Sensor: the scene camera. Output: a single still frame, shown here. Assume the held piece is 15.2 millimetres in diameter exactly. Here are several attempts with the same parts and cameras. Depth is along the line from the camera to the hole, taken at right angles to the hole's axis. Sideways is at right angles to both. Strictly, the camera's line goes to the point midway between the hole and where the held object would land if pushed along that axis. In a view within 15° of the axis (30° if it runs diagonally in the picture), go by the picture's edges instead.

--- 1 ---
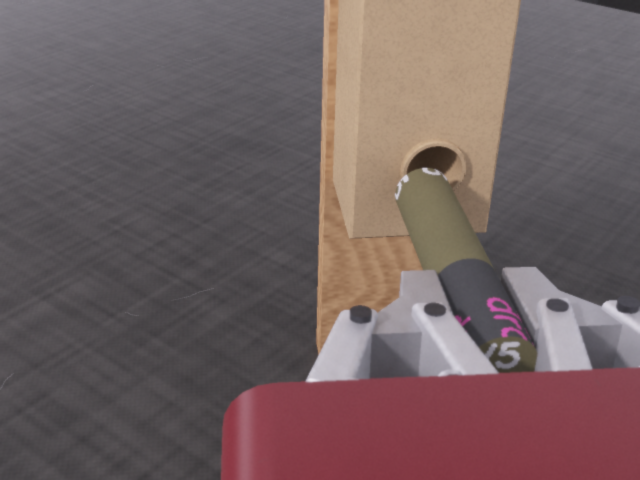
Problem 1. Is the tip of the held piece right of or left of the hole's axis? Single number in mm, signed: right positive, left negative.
-5
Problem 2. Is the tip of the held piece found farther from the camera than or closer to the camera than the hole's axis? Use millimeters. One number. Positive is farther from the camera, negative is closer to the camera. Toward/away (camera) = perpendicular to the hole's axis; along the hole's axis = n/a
+2
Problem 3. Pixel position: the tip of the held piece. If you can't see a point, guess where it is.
(422, 192)
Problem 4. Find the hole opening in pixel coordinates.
(434, 171)
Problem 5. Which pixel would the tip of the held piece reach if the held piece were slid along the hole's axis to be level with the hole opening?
(418, 184)
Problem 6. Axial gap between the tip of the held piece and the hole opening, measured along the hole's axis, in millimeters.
4 mm

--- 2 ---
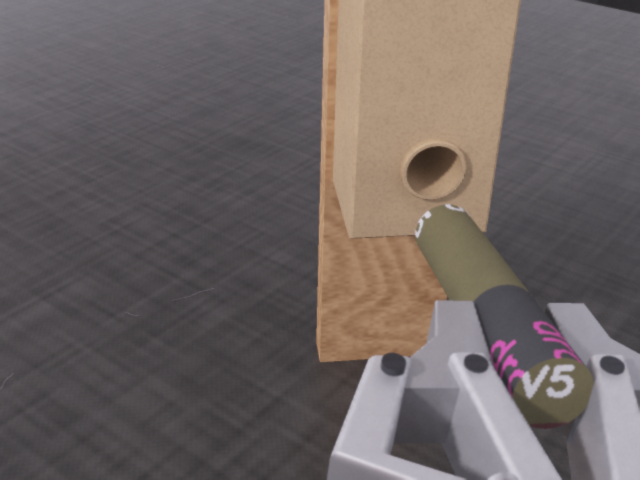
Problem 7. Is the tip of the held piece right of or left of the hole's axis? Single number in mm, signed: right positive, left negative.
-5
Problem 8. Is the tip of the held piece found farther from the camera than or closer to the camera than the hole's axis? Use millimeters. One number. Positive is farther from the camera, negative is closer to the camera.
+3
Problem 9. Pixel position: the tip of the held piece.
(444, 231)
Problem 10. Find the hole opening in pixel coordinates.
(434, 171)
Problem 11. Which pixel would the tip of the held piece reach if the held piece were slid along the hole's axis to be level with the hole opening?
(424, 188)
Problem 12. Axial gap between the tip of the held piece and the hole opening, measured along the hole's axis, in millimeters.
23 mm

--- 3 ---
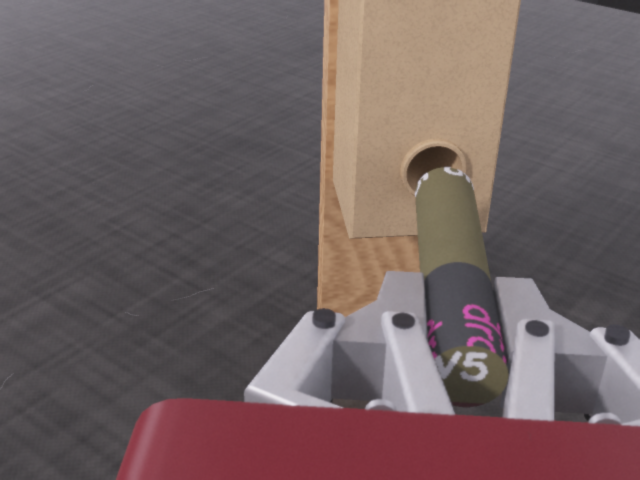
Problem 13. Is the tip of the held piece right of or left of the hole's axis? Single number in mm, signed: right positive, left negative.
0
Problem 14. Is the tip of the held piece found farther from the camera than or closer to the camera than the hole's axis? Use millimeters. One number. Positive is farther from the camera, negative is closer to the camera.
-2
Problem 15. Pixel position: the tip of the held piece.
(444, 193)
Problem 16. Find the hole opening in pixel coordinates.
(434, 171)
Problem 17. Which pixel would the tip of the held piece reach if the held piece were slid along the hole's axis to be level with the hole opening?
(431, 167)
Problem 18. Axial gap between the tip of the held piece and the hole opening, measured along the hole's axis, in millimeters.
14 mm

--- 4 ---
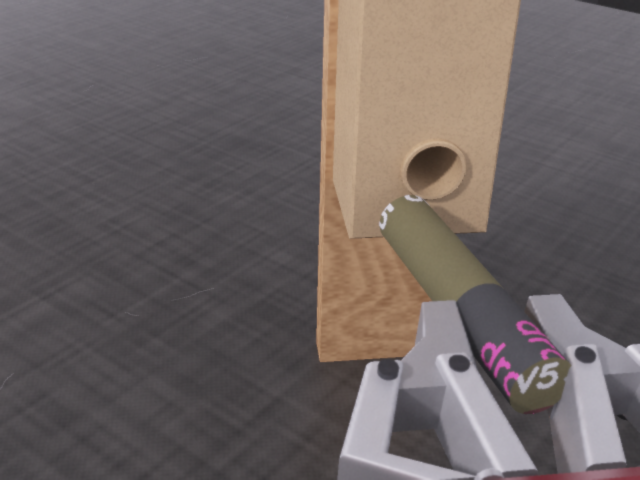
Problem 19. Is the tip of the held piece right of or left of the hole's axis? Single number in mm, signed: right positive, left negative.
-13
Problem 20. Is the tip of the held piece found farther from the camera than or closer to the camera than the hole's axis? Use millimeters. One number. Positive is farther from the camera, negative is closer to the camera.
+7
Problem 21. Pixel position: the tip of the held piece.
(404, 219)
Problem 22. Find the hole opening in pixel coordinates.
(434, 171)
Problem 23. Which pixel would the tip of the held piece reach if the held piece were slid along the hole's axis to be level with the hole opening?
(401, 211)
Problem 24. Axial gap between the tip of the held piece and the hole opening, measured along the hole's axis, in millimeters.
5 mm

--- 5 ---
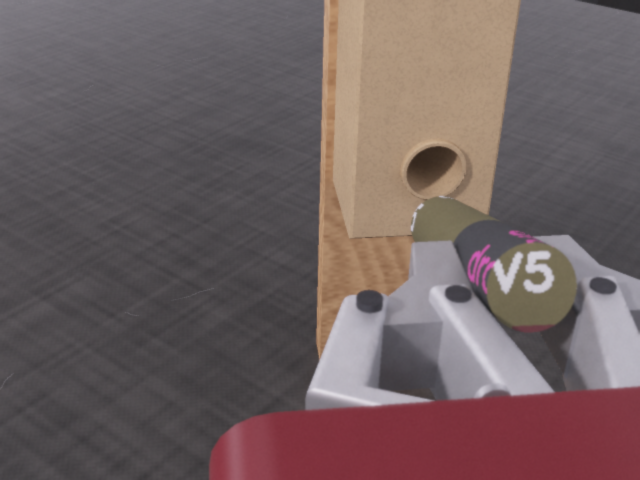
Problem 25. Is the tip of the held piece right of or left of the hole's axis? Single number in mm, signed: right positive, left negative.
-5
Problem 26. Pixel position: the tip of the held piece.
(441, 226)
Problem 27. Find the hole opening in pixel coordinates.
(434, 171)
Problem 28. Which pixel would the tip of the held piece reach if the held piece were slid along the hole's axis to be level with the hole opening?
(417, 176)
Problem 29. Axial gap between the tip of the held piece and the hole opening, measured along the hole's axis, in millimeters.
27 mm

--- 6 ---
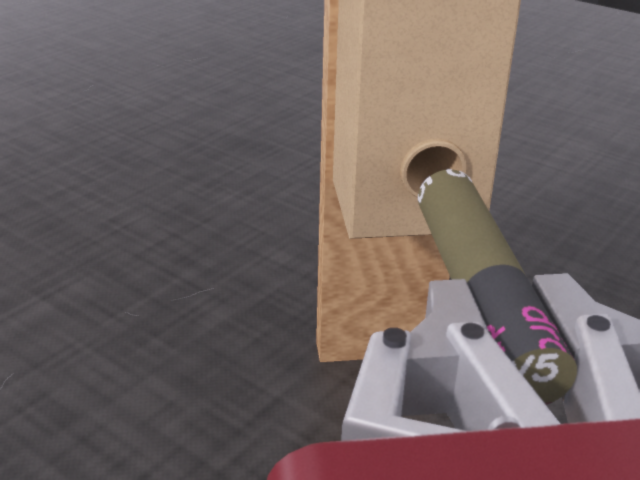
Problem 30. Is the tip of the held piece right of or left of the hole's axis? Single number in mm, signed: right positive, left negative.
0
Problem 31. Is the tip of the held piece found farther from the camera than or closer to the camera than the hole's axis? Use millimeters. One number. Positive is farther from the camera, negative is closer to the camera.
0
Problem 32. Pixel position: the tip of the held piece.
(446, 195)
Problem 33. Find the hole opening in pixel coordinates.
(434, 171)
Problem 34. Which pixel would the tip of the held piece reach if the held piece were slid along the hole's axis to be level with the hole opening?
(434, 171)
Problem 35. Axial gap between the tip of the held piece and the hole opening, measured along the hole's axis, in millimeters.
13 mm

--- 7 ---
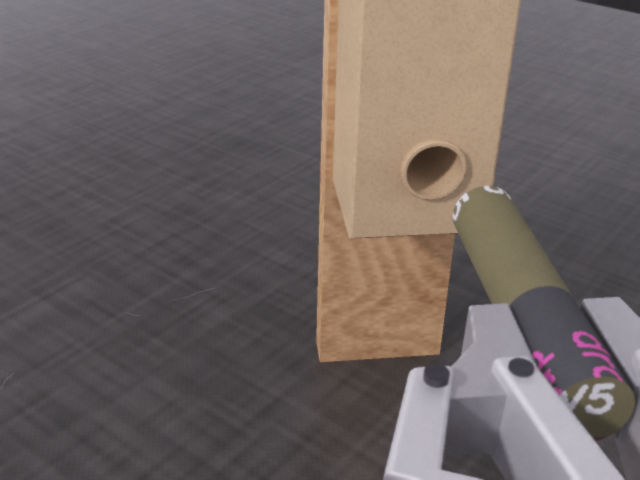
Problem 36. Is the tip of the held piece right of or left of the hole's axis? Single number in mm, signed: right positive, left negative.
+6
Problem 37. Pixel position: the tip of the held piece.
(482, 213)
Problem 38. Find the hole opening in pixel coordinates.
(434, 171)
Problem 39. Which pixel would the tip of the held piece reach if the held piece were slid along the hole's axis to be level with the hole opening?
(454, 162)
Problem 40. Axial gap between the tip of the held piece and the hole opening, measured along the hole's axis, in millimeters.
28 mm

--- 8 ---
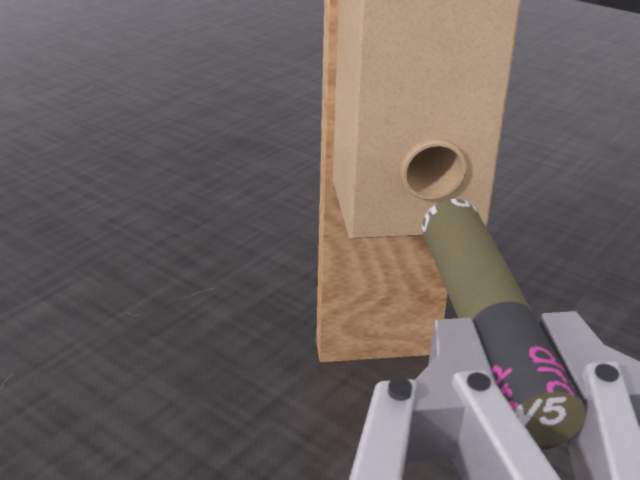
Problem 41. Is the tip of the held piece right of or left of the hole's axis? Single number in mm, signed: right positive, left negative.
-2
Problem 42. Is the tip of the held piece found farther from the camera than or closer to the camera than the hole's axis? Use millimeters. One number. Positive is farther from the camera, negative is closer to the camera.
+5
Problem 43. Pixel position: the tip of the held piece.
(450, 224)
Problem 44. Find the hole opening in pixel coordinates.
(434, 171)
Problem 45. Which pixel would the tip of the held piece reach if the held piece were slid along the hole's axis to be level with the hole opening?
(433, 188)
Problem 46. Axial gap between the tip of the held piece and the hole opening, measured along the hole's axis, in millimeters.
19 mm
